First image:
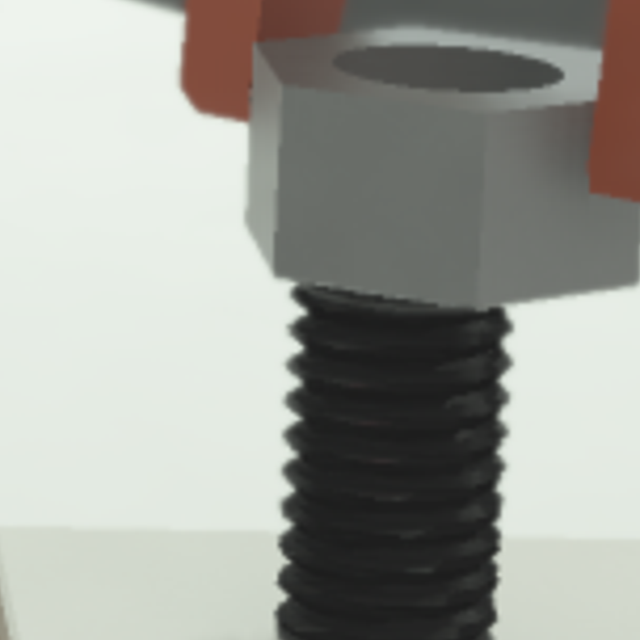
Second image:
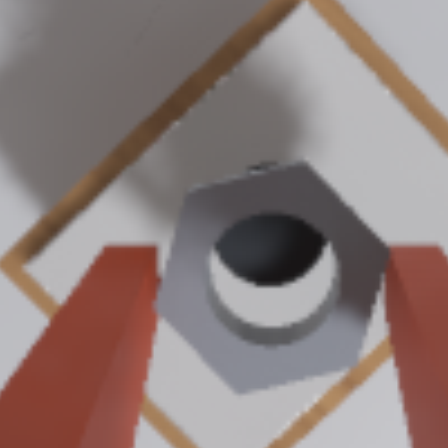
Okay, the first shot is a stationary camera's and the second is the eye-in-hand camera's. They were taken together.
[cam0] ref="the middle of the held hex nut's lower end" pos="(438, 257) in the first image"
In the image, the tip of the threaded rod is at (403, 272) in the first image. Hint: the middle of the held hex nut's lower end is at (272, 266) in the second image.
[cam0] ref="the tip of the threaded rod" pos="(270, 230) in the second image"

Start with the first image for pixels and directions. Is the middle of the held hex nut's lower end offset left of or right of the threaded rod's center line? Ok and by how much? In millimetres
2 mm right
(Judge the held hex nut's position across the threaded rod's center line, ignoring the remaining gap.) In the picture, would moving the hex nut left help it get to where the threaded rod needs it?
Yes
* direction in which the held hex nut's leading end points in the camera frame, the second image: [0.01, -0.08, 1.00]
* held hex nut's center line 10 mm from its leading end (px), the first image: (445, 118)
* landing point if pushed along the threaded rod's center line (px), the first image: (438, 260)
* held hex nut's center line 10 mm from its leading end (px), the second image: (272, 275)
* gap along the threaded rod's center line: 0 mm
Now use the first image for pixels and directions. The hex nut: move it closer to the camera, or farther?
Closer
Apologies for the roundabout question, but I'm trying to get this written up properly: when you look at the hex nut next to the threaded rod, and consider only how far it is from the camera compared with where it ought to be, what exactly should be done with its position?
Move it closer to the camera
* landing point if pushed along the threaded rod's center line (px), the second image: (272, 265)
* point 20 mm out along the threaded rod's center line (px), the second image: (269, 246)
